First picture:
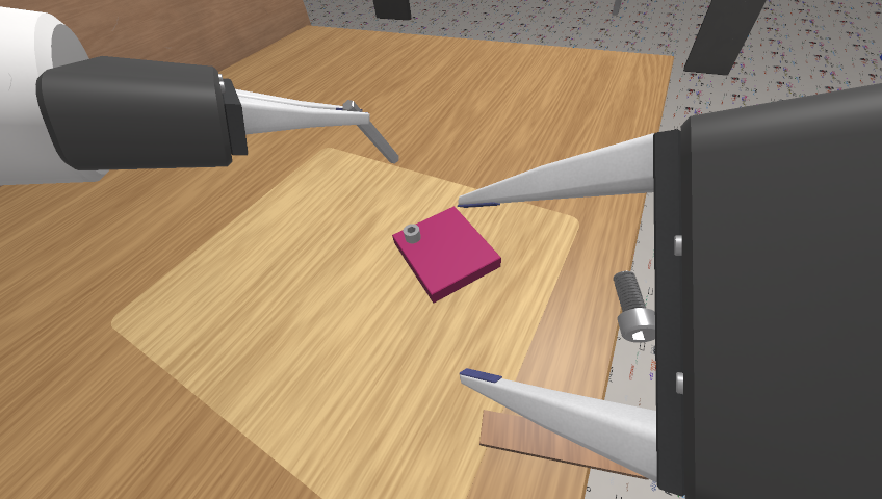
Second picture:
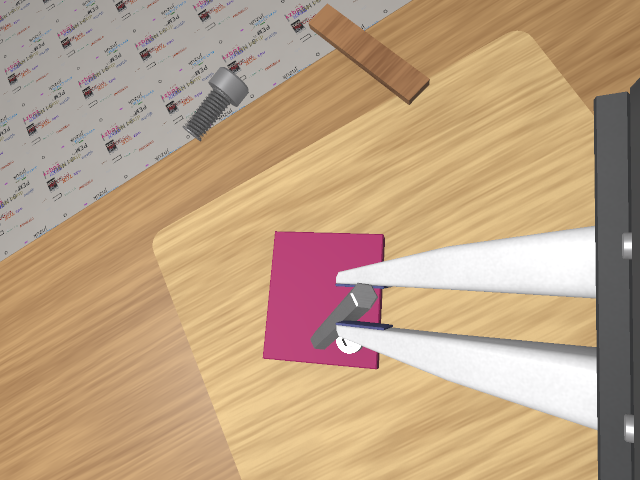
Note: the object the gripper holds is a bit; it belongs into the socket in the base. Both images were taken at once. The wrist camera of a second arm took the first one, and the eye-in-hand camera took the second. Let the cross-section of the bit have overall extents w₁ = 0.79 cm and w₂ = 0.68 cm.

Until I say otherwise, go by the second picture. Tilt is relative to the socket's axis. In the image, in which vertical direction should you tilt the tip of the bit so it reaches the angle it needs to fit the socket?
Up
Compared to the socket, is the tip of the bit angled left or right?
Left.
